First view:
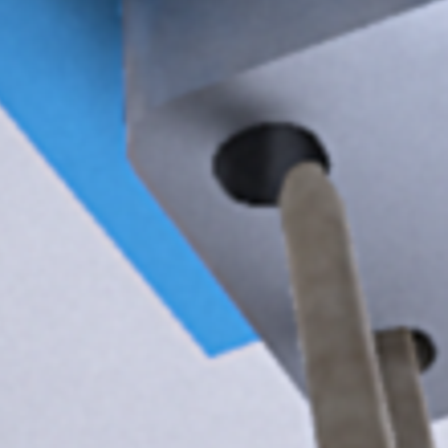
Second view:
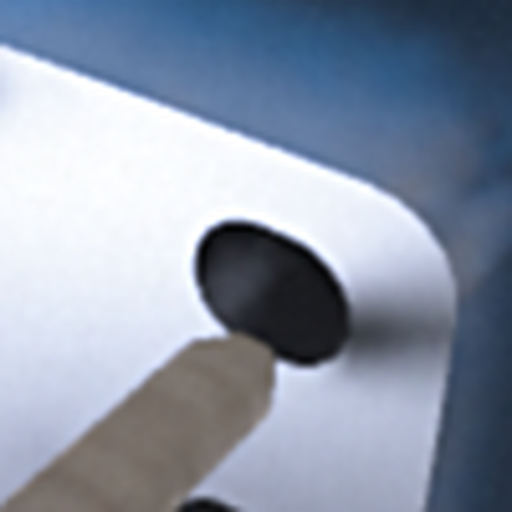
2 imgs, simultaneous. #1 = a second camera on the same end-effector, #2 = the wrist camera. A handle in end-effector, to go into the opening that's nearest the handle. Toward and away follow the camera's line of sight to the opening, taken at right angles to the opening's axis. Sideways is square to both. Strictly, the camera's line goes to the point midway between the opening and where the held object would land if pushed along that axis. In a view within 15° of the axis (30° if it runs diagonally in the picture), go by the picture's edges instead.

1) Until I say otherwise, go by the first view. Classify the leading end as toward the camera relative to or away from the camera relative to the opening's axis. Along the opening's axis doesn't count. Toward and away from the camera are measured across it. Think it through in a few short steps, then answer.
The first view: leading end at [307, 178], opening at [271, 166]
The second view: leading end at [248, 358], opening at [268, 292]
Let g be the gap along the axis, d the offset away from the first view's camera, and s the offset to the right in the first view
s ≈ 3.8 mm
In the first view it looks 2.1 mm out along the axis: 0.77 g + 0.64 d - 0.01 s = 2.1
In the second view it looks 3.0 mm across the axis (down is positive): -0.95 d + 0.31 s = 3.0
Solving: g = 4.4 mm, d = -1.9 mm
Final answer: Toward

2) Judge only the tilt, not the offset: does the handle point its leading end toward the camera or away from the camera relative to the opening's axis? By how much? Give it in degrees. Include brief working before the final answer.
Leading end at [307, 178]
20 mm back along its center line: [334, 329]
If it were straight, that would be at [334, 329]
The difference has a component of 0.0 px away from the camera
At about 5.46 px/mm, that's 0.0 / 5.46 = 0.0 mm
Its tail end leans asin(0.0 / 20) = 0° that way
Final answer: 0 degrees
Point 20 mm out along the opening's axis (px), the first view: [294, 311]
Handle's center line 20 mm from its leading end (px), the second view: [118, 480]
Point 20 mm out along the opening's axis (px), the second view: [142, 404]
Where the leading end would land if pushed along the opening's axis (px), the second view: [273, 335]
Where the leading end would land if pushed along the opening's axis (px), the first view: [302, 149]
